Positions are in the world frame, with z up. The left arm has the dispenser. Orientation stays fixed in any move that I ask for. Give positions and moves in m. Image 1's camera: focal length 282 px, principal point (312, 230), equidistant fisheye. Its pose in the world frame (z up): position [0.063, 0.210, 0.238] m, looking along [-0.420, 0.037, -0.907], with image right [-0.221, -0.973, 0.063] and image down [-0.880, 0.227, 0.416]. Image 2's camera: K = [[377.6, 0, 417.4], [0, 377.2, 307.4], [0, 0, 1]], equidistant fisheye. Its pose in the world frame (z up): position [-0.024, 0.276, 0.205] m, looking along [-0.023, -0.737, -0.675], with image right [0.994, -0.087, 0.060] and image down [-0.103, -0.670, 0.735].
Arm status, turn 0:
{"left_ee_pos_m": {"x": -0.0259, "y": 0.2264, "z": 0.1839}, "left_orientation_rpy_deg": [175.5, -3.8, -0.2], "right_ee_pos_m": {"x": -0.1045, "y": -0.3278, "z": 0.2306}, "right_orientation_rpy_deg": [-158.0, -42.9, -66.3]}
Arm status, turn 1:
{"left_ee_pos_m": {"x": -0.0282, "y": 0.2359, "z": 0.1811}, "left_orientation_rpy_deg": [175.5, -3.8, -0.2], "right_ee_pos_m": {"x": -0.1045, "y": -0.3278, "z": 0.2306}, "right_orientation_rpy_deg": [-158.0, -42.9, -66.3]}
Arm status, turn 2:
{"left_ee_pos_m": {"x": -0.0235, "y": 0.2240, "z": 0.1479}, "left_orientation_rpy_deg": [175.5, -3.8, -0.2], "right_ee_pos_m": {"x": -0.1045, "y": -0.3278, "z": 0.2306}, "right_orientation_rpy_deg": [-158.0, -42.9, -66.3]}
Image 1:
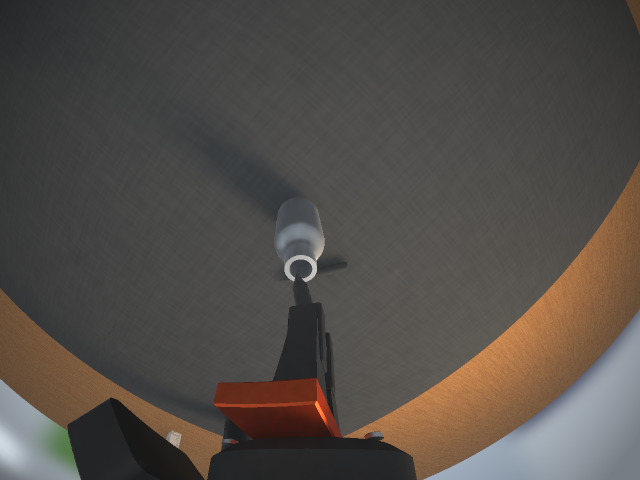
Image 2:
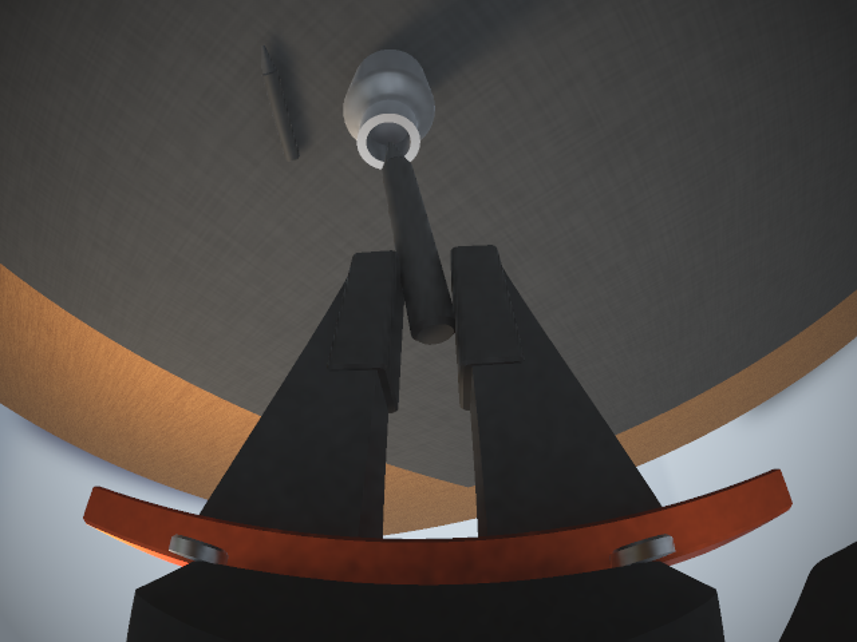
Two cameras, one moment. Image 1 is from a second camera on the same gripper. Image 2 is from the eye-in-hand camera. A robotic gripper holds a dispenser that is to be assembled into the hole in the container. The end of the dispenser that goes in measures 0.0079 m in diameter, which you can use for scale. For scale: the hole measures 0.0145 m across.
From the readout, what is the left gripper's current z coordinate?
0.1479 m
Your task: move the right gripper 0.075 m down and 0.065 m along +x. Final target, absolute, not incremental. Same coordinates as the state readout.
{"x": -0.0395, "y": -0.3278, "z": 0.1556}
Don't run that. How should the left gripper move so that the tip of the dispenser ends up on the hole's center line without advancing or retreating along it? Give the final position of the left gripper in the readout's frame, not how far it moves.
{"x": -0.0245, "y": 0.2217, "z": 0.1479}
